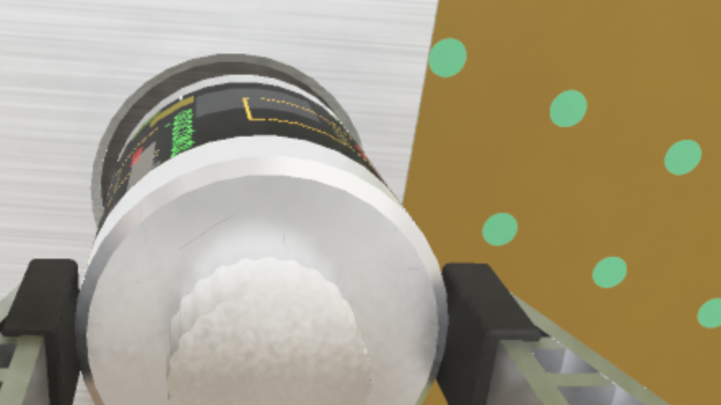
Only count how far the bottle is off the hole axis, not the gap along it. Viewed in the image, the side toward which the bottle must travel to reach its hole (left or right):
Left
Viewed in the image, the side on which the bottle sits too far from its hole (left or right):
Right
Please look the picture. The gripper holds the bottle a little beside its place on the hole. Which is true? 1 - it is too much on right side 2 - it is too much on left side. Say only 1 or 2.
1
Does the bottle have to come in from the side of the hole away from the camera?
No
